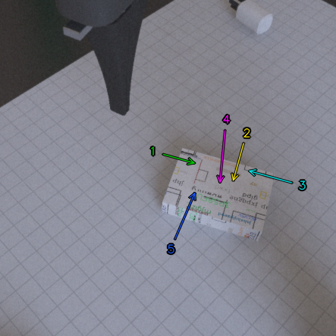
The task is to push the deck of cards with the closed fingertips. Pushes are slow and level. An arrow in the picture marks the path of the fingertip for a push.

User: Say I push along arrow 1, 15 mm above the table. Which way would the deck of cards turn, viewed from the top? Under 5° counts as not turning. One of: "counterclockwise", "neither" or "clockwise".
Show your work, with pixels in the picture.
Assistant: The push goes from (163, 154) to (194, 162).
In the picture, it goes mostly right.
The center of mass is at (218, 192).
The push's line passes above the center of mass.
Pushing right, above the center of mass, turns it clockwise.
Answer: clockwise
